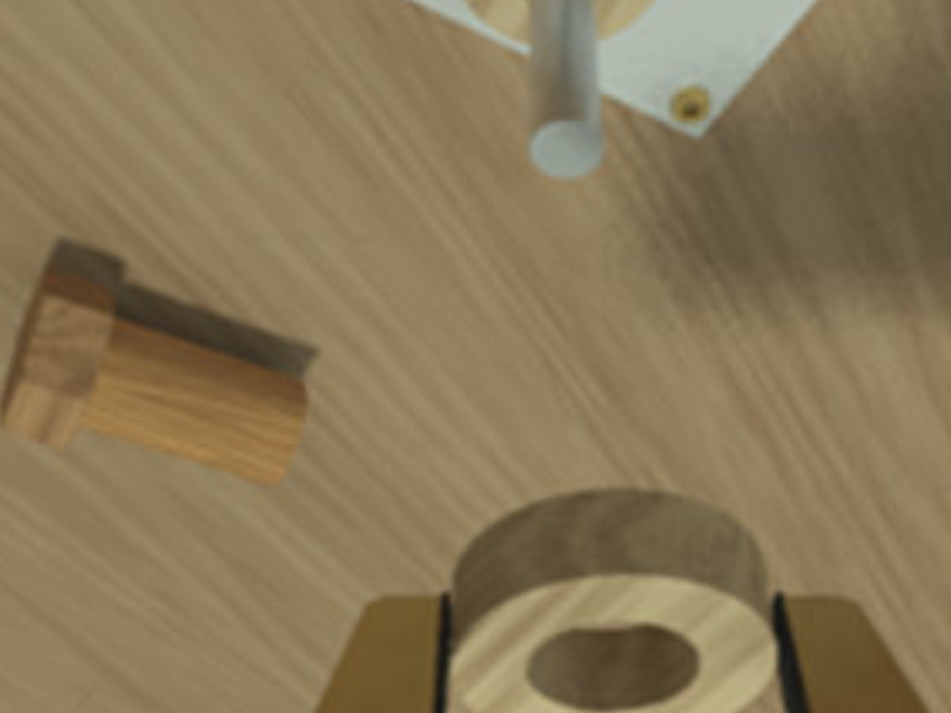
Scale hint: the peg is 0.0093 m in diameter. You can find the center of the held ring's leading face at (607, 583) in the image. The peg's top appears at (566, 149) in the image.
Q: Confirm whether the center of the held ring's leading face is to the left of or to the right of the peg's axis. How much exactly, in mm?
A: 2.7 mm right
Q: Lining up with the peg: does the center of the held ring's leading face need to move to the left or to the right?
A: Left
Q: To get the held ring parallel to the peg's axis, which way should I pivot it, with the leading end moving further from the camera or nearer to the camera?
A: Nearer
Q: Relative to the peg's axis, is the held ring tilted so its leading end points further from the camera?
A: Yes
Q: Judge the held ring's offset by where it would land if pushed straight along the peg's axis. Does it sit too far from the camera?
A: No.
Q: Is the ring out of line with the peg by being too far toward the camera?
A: Yes
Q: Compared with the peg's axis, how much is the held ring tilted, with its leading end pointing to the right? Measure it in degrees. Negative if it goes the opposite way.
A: -1
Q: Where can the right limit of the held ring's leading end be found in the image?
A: (764, 575)
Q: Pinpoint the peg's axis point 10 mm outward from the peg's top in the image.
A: (568, 205)
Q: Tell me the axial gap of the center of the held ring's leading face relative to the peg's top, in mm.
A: 68.3
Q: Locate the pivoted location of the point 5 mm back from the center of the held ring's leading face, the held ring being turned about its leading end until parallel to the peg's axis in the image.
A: (609, 626)
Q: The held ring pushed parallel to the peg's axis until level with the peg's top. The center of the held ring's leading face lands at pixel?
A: (586, 117)
